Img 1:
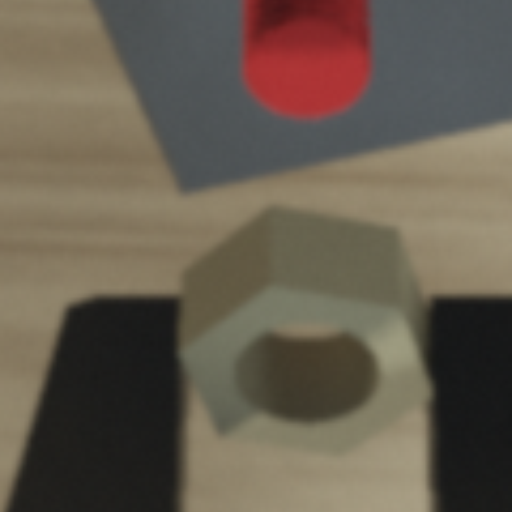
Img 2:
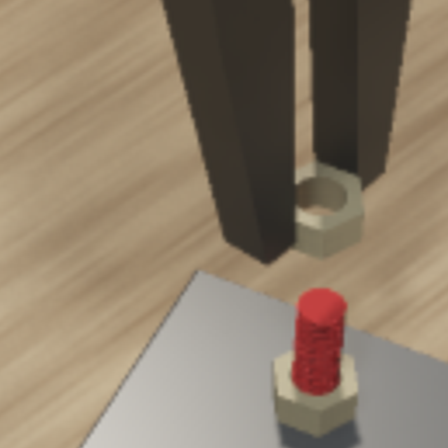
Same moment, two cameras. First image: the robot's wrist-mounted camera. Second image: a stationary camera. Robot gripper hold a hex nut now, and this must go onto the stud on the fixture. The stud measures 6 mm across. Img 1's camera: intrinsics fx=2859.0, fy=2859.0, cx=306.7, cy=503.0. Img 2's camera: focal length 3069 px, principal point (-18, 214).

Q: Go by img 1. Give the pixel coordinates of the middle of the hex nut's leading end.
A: (307, 288)

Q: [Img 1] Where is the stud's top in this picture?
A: (306, 72)

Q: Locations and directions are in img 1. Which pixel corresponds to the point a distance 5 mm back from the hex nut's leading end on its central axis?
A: (307, 372)

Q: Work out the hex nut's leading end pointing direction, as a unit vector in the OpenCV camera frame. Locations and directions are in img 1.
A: [0.00, -0.77, 0.64]

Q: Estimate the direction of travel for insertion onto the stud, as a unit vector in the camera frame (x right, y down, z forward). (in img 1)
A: [0.00, -0.77, 0.64]

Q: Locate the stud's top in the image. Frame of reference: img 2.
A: (321, 305)

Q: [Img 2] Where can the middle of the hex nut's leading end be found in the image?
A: (317, 226)

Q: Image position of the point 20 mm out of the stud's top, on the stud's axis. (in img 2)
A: (332, 186)

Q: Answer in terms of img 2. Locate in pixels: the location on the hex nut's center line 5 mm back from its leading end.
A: (319, 196)

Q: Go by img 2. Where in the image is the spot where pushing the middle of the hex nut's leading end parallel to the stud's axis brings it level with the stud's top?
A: (311, 297)

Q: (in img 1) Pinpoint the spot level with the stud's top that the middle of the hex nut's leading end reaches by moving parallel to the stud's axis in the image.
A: (307, 99)

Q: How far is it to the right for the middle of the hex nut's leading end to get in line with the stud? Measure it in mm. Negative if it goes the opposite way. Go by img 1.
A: 0.0

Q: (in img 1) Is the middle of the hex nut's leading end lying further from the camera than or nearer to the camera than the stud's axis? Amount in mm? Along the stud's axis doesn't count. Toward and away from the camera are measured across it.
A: Further, 1.7 mm
